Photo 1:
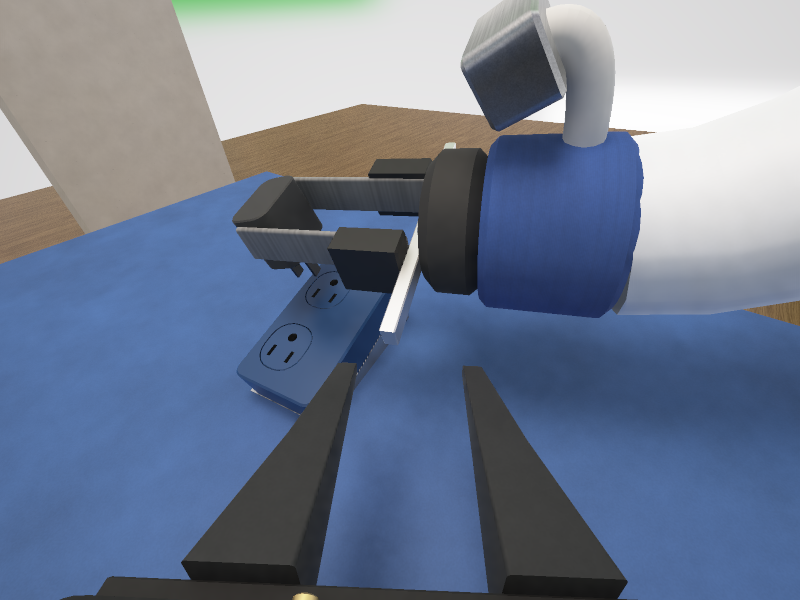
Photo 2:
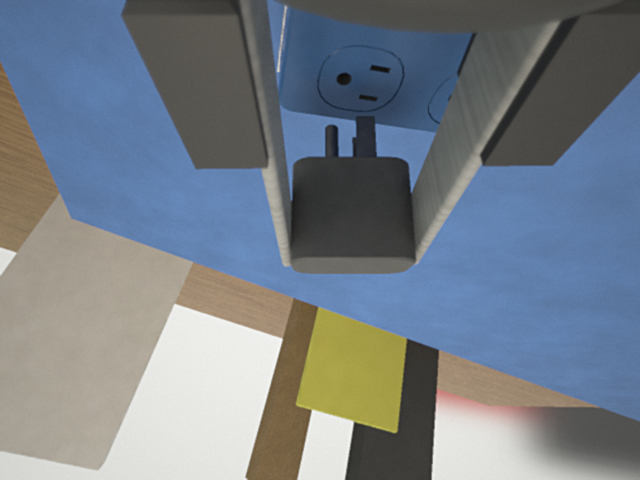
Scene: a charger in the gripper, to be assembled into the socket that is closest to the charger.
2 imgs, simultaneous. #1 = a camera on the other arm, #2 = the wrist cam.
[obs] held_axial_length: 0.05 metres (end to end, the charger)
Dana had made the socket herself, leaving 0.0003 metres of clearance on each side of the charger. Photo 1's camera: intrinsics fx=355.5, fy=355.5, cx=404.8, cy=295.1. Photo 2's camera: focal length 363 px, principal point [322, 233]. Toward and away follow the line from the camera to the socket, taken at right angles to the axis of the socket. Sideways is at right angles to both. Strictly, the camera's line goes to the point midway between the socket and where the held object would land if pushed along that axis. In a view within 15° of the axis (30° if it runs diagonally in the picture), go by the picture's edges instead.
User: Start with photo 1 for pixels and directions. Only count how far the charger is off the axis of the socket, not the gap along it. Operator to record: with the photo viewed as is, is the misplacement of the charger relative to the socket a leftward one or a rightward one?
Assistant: Leftward
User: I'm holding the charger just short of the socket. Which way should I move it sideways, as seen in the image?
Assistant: Right.
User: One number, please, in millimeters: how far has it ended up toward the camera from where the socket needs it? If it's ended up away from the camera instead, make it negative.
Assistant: -8.1 mm
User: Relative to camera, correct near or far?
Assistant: Near
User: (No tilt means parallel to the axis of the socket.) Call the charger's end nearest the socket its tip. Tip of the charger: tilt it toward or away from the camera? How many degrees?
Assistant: Away, 8°
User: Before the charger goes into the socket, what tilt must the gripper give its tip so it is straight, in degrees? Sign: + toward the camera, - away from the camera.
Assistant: -8°
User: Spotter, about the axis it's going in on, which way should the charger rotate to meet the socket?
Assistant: Clockwise
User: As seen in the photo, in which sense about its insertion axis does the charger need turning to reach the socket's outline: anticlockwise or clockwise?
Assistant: clockwise
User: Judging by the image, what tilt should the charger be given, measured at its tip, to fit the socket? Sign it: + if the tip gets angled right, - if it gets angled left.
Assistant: -7°
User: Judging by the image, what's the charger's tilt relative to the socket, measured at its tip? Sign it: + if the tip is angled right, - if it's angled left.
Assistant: 7°
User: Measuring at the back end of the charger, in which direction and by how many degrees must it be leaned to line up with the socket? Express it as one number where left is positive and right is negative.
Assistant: -7°
